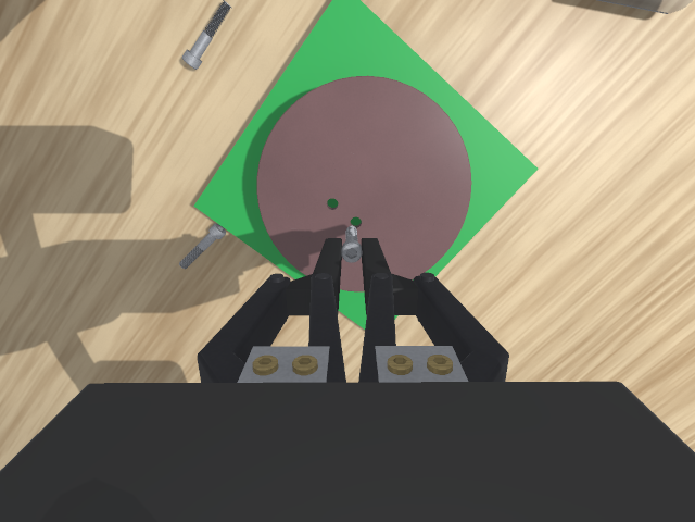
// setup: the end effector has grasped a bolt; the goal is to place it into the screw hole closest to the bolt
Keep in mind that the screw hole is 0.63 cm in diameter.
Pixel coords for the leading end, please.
[351, 231]

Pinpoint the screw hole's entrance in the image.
[355, 222]

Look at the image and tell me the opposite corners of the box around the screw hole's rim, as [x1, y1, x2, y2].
[350, 217, 361, 228]

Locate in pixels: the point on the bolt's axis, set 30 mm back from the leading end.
[351, 248]

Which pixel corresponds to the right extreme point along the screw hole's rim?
[361, 222]

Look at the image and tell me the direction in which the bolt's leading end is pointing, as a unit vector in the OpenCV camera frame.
[0.01, -0.33, 0.94]

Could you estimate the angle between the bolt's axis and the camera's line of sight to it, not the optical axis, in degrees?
15°

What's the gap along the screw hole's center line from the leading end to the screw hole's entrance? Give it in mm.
Can't tell exactly from nearly end-on: probably 0 to 21 mm. A look from the side would settle it.

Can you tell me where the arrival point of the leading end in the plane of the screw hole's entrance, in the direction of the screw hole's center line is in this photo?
[351, 227]

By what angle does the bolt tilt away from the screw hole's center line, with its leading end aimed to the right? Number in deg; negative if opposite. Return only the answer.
0

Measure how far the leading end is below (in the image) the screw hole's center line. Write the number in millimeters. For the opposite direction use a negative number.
2.7

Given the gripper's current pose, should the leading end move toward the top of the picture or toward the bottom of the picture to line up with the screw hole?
Up

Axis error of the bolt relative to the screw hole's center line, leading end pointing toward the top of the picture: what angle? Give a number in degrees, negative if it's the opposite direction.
0
